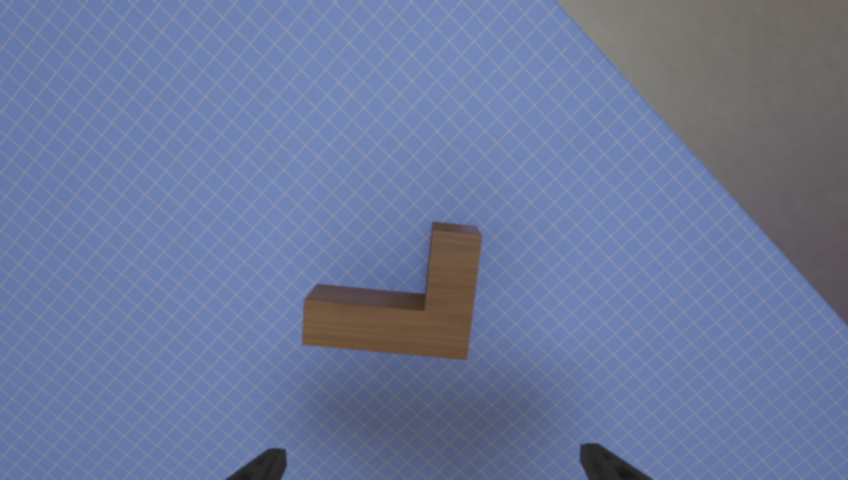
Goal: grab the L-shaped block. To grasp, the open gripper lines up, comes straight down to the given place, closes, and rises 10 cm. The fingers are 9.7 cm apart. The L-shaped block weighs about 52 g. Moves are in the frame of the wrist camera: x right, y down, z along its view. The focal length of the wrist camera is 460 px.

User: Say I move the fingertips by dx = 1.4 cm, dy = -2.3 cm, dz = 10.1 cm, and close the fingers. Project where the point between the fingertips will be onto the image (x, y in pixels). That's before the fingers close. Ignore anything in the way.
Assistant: (454, 326)

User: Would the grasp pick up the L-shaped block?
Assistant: No
